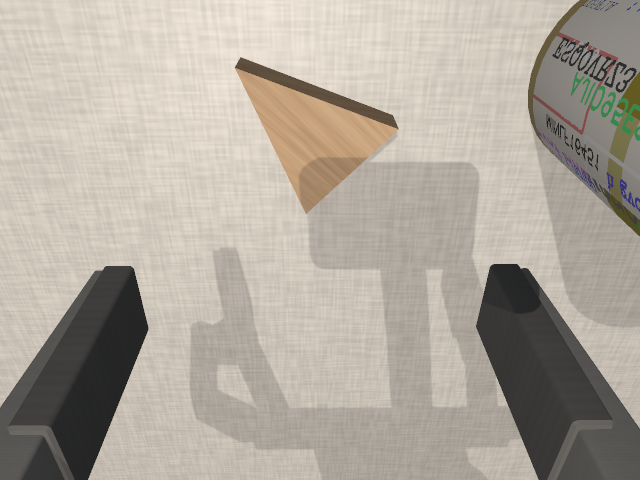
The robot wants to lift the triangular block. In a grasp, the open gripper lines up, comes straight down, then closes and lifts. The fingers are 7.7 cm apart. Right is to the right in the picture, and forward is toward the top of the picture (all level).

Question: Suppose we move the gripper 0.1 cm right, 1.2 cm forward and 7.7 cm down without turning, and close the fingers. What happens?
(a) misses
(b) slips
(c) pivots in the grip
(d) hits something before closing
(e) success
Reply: e

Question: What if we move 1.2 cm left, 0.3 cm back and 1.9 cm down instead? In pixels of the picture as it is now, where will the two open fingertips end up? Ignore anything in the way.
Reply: [118, 260] and [414, 259]

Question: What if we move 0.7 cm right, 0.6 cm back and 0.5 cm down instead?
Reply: [182, 302] and [501, 300]

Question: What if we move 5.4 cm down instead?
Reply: [191, 189] and [432, 189]
